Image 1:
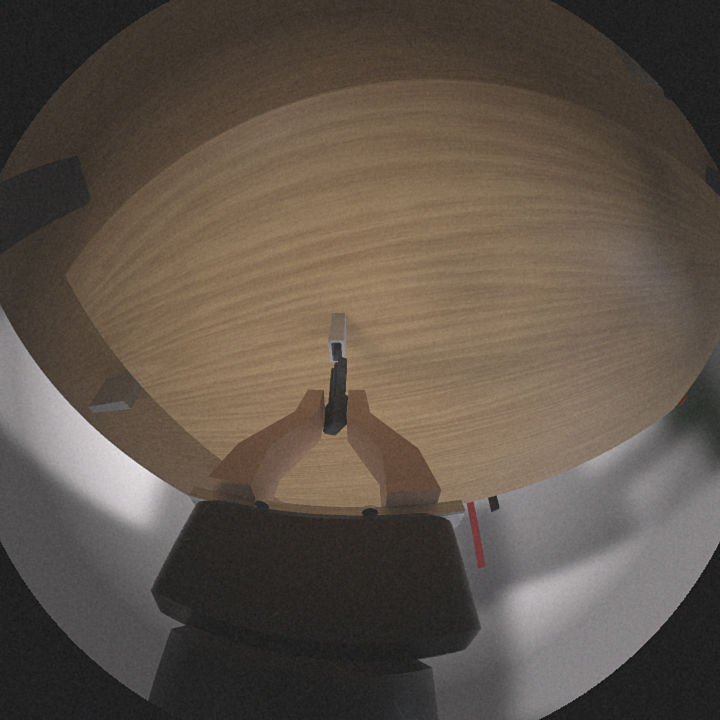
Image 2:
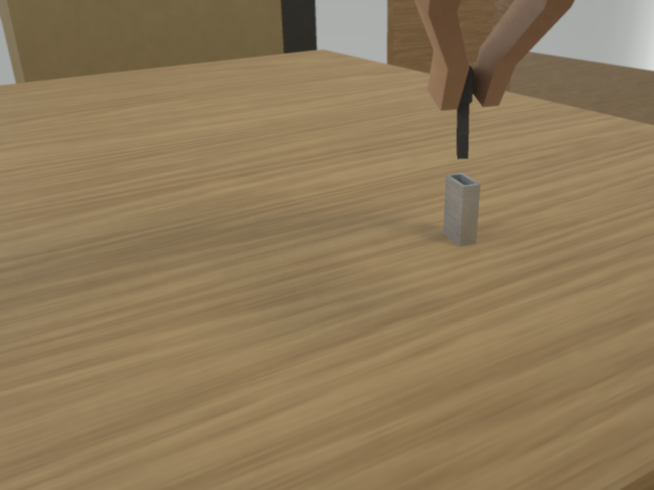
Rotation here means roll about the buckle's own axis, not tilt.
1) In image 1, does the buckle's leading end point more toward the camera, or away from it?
away
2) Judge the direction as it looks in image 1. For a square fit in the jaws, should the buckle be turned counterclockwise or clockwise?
counterclockwise
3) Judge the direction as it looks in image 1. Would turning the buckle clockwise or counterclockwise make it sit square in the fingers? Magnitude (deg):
counterclockwise, 25.3°
